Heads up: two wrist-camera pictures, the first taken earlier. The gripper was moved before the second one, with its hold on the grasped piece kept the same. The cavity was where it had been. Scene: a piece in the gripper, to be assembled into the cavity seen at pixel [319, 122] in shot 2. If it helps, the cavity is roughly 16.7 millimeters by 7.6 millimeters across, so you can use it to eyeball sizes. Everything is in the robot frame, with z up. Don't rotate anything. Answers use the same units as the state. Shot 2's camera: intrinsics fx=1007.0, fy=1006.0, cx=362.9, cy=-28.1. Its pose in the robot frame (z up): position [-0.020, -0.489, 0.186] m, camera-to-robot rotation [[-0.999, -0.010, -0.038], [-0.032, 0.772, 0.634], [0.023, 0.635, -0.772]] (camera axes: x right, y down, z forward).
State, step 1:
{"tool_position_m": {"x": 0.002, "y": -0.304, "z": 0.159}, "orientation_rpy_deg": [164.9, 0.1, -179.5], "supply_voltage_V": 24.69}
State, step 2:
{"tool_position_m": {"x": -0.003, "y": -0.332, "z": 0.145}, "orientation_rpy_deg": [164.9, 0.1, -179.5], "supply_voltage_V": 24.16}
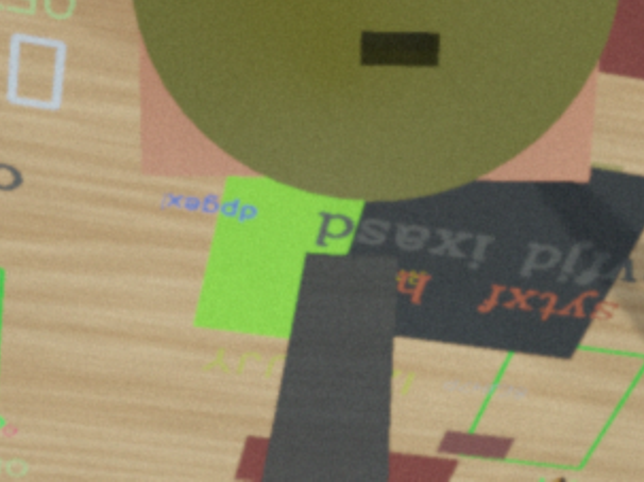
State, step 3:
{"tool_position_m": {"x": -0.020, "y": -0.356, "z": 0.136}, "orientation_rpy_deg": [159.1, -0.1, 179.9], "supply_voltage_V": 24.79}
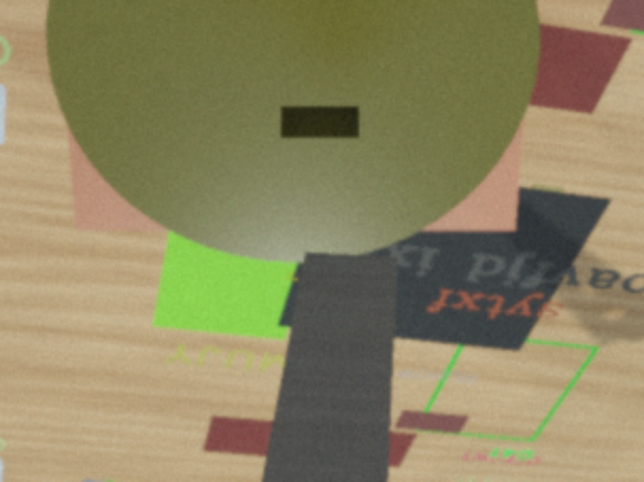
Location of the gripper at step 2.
{"x": -0.003, "y": -0.332, "z": 0.145}

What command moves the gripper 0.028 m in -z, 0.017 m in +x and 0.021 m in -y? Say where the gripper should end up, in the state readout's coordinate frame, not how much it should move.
{"x": -0.003, "y": -0.377, "z": 0.108}

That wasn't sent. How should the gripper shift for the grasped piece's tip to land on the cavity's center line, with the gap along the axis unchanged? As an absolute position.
{"x": -0.014, "y": -0.361, "z": 0.134}
